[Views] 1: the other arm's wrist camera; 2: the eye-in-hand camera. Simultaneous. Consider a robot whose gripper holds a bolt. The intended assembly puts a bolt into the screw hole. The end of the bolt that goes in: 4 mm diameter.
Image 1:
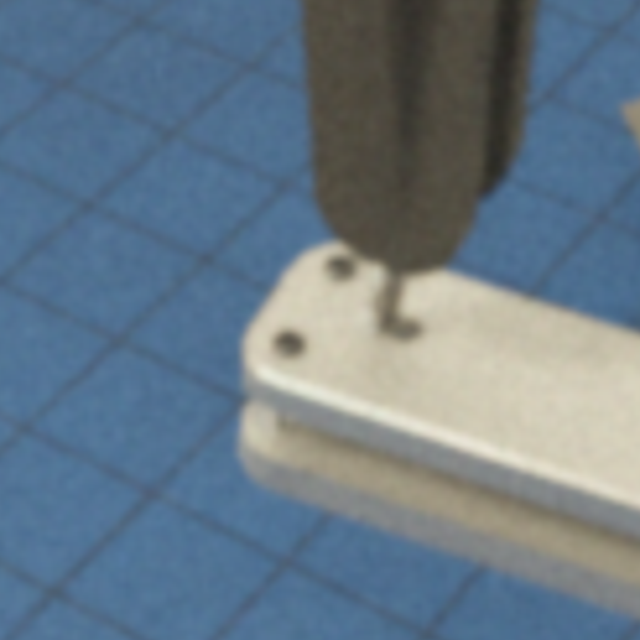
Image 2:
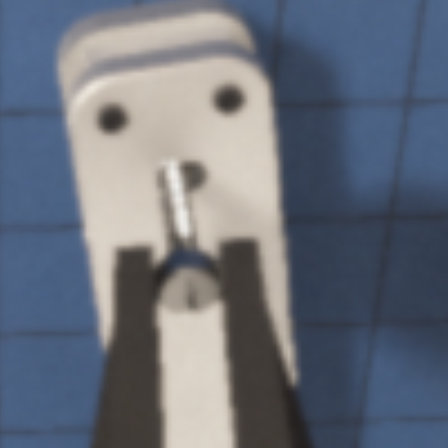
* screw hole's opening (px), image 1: (404, 328)
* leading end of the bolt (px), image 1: (380, 324)
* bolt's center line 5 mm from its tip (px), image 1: (387, 294)
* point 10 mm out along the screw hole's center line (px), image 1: (410, 261)
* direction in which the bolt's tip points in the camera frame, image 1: [-0.14, 0.56, 0.81]
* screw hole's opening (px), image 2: (189, 176)
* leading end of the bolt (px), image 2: (169, 173)
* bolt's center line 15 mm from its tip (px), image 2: (183, 252)
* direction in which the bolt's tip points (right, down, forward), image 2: [-0.02, -0.66, 0.75]
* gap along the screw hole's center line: 1.8 mm
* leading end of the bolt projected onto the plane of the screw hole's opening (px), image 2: (168, 166)
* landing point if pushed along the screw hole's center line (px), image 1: (379, 336)
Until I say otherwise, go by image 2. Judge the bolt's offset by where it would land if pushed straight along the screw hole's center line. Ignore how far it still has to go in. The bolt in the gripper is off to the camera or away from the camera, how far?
To the camera, 2.3 mm.
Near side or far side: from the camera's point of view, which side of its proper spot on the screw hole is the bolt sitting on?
Near side
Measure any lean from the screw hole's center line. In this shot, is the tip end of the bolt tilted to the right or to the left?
It's tilted to the right.
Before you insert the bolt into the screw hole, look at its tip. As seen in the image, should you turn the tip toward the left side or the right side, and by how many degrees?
The left side, 3 degrees
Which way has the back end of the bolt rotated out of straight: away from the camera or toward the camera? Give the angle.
Away from the camera, 7°
